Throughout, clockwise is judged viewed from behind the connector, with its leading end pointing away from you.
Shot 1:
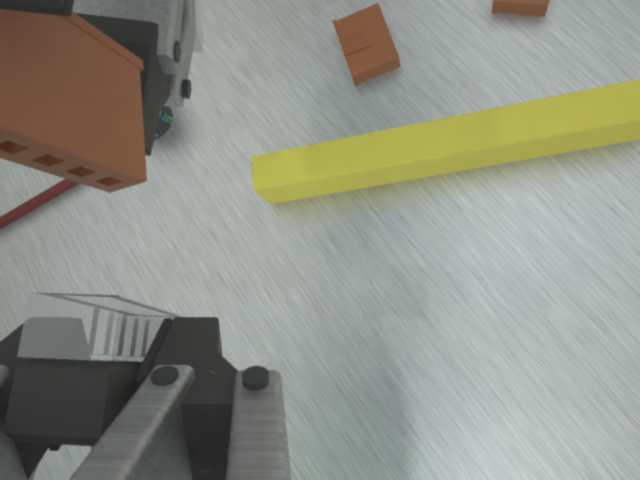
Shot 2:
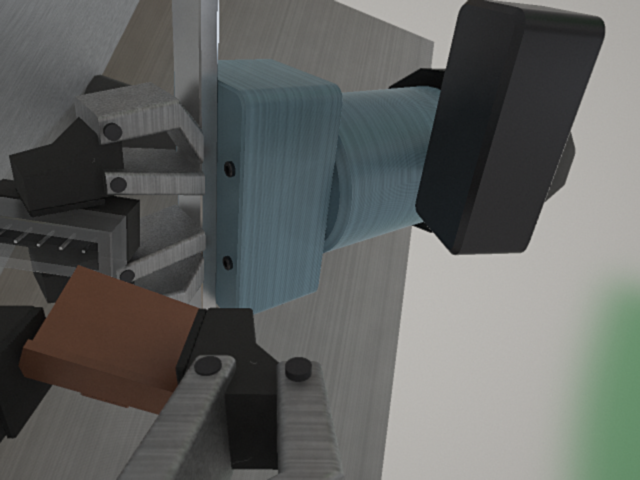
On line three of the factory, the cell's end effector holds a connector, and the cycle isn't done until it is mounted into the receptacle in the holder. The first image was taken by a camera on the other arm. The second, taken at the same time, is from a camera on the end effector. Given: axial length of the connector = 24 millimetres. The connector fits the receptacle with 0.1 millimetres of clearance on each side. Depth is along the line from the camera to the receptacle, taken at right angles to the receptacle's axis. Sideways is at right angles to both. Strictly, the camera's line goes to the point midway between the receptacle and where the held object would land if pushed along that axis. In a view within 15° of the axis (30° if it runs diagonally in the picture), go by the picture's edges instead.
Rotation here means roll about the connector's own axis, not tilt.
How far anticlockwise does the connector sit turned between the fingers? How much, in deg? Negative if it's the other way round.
-27.4

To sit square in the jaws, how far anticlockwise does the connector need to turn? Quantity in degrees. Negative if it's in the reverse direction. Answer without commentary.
+27.4
